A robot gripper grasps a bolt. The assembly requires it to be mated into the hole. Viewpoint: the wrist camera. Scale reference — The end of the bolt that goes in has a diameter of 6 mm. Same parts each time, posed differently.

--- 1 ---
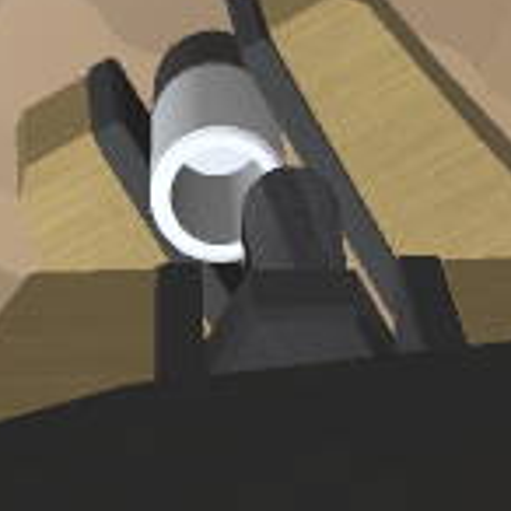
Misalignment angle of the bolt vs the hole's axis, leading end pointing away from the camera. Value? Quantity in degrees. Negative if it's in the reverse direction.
-2
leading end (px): (290, 210)

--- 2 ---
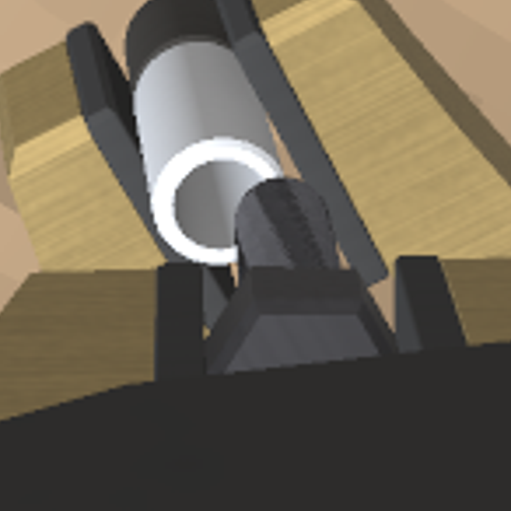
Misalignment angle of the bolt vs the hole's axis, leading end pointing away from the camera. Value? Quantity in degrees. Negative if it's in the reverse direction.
9
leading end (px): (281, 222)

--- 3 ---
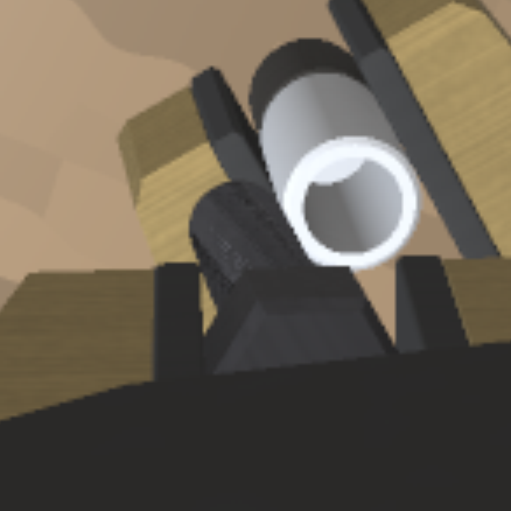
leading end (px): (235, 226)
